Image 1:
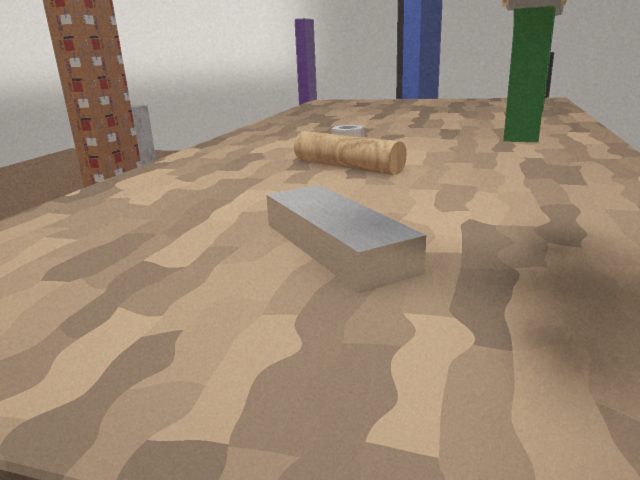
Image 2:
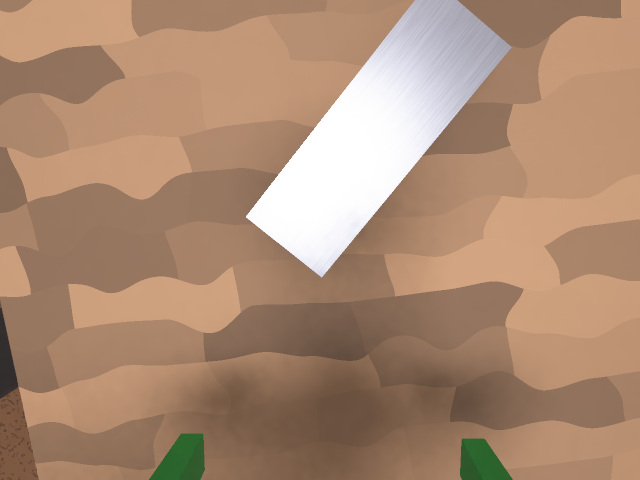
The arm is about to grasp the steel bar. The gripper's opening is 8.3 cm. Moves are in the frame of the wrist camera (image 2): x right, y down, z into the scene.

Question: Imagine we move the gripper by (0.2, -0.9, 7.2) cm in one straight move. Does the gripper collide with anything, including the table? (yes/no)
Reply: no

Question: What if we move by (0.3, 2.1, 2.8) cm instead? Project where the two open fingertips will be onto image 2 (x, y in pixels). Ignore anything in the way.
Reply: (232, 468) and (444, 472)

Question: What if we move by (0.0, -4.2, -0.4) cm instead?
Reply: (200, 327) and (464, 330)
